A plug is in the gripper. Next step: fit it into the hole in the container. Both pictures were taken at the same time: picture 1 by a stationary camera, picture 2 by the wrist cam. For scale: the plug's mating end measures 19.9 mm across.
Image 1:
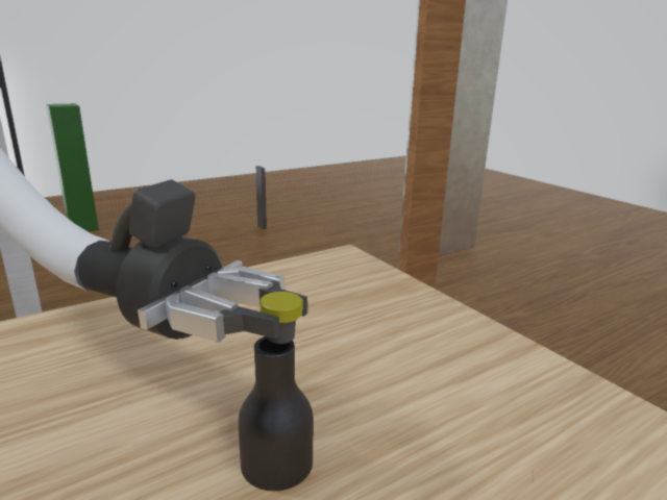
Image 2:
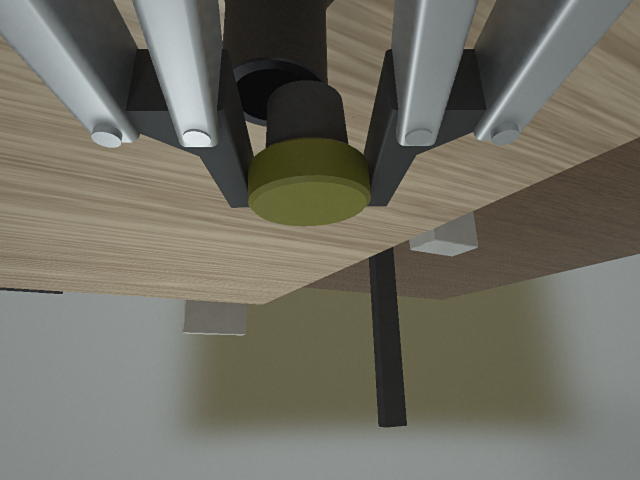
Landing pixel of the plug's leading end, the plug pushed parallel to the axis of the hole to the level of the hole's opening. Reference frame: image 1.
(280, 339)
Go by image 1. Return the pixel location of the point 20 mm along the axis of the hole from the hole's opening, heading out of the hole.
(273, 318)
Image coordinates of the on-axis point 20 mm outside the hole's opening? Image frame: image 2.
(273, 169)
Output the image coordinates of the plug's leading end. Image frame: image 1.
(280, 336)
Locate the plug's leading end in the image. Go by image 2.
(305, 105)
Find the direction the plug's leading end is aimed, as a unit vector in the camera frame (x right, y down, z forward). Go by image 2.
[-0.05, -0.95, 0.31]
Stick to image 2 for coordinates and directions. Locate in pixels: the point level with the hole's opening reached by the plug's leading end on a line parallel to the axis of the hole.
(305, 97)
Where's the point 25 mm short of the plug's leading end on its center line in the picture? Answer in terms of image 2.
(309, 198)
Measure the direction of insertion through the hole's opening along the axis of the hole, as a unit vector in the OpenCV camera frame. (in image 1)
[-0.02, 0.93, 0.37]
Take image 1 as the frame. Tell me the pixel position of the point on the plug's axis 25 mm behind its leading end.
(281, 302)
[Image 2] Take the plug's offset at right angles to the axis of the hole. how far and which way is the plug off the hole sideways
8 mm right
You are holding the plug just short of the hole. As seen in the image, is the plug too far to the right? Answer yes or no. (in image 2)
Yes
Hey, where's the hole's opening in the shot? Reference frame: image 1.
(274, 344)
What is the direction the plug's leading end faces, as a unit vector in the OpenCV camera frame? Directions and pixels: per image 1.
[-0.05, 0.94, 0.34]
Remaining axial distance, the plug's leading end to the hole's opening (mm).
2 mm
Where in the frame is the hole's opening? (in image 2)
(274, 97)
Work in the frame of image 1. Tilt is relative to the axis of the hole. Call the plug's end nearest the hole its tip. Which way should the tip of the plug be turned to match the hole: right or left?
Right
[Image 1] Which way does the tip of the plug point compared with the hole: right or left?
Left
